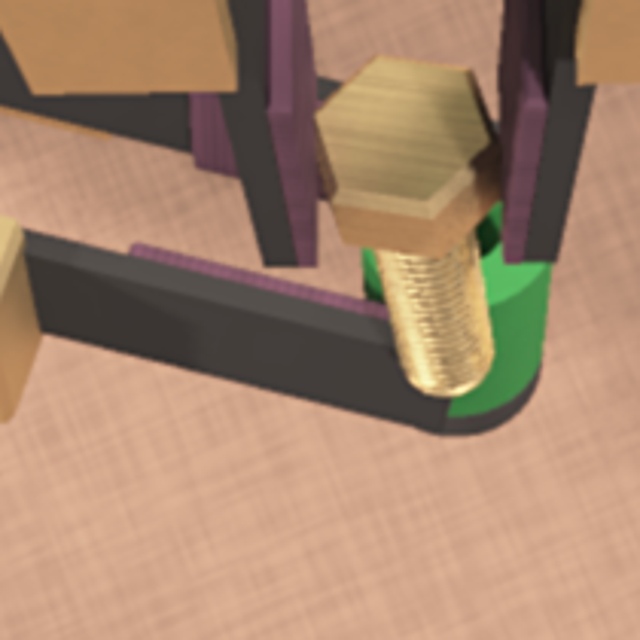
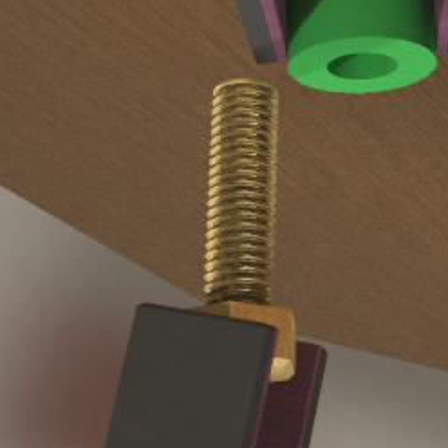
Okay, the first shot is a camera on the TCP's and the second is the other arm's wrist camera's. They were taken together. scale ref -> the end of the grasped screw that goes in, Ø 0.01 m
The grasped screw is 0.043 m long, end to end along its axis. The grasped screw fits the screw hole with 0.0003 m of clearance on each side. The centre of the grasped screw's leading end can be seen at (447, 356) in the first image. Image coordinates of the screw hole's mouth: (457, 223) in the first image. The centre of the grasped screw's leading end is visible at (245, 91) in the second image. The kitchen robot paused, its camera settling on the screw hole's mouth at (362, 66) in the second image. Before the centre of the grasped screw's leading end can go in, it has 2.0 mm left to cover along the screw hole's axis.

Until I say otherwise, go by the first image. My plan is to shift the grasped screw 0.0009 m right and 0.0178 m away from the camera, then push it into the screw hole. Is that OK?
Not yet. Tilt the grasped screw's back end 6 degrees right, pivoting on its tip. Then make that move, and push it straight in.

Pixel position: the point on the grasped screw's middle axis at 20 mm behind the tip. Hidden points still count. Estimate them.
(428, 261)

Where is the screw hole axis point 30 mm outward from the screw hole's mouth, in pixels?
(461, 56)

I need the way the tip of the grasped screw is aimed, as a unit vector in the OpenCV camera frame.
[0.10, 0.37, 0.92]

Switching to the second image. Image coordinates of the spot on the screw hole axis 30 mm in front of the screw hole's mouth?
(371, 265)

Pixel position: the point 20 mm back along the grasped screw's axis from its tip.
(241, 217)

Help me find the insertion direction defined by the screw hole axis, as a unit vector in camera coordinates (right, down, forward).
[-0.04, -0.97, 0.24]

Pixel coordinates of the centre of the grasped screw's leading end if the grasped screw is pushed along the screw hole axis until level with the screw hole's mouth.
(245, 79)

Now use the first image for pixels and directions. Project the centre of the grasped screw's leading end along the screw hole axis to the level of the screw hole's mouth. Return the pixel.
(447, 364)

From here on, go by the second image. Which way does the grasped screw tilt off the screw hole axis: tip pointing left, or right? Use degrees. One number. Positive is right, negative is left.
+3

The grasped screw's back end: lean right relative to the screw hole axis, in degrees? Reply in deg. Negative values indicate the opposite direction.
-3
